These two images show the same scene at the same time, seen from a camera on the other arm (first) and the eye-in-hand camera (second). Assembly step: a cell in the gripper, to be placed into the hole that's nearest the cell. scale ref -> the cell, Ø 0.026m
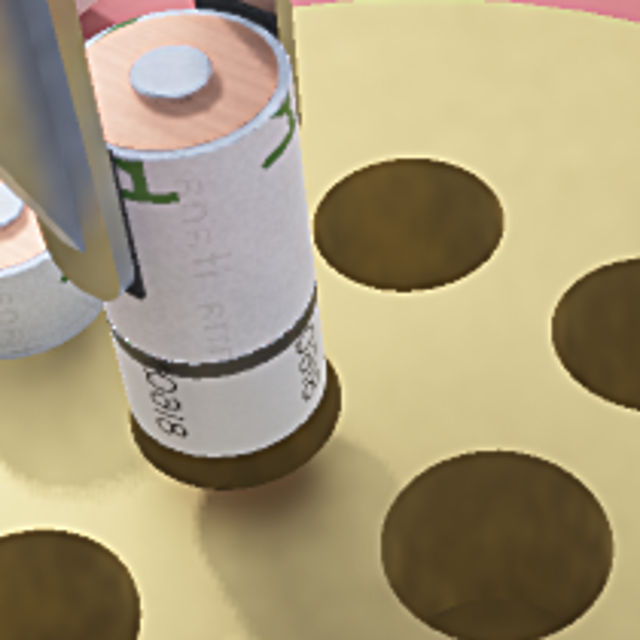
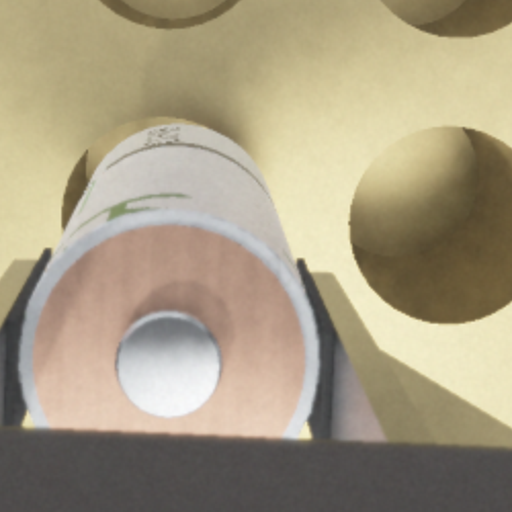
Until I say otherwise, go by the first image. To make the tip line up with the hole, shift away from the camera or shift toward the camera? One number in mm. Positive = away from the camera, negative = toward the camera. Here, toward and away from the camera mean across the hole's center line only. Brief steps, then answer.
The first image: tip at (227, 379), hole at (235, 403)
The second image: tip at (177, 218), hole at (161, 216)
Let g be the gap along the axis, d the offset away from the first image's camera, and s the offset to the right in the first image
s ≈ -0.5 mm
In the first image it looks 3.3 mm out along the axis: 0.65 g + 0.76 d = 3.3
In the second image it looks 2.3 mm across the axis (right is positive): -0.62 d - 0.78 s = 2.3
Solving: g = 8.7 mm, d = -3.1 mm
Answer: +3.1

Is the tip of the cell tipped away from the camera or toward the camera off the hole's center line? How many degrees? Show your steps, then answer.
Tip at (227, 379)
50 mm back along its center line: (171, 78)
If it were straight, that would be at (170, 79)
The difference has a component of 1.0 px away from the camera
At about 5.71 px/mm, that's 1.0 / 5.71 = 0.2 mm
Its rear end leans asin(0.2 / 50) = 0° that way
Answer: 0°
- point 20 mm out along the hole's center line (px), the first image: (217, 302)
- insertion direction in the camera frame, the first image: [0.06, 0.71, 0.70]
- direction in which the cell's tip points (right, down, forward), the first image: [0.06, 0.71, 0.70]
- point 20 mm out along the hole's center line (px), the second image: (156, 255)
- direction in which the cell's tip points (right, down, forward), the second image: [0.01, -0.02, 1.00]
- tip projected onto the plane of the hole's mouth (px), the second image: (178, 204)
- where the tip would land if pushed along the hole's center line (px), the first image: (235, 421)

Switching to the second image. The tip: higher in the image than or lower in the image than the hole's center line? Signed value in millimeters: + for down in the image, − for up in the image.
-1.8

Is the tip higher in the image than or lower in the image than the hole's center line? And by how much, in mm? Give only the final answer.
higher, 1.8 mm
